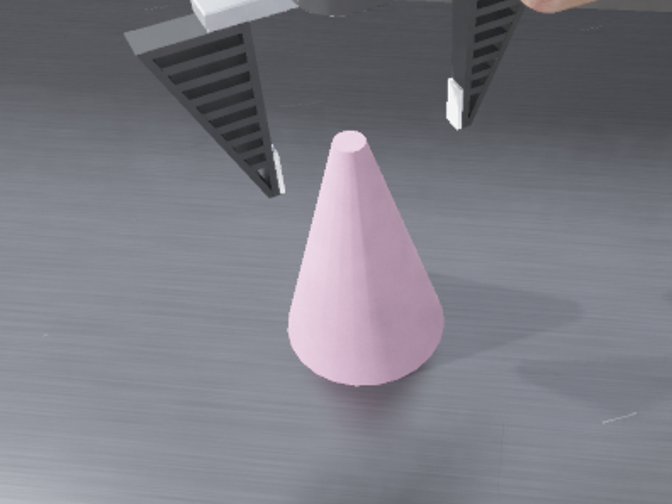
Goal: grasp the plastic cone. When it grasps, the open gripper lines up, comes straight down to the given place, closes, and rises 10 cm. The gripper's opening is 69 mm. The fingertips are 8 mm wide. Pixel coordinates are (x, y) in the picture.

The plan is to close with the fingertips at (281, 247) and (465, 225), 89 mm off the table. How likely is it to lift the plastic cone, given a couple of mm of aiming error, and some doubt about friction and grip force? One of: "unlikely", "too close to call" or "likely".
unlikely
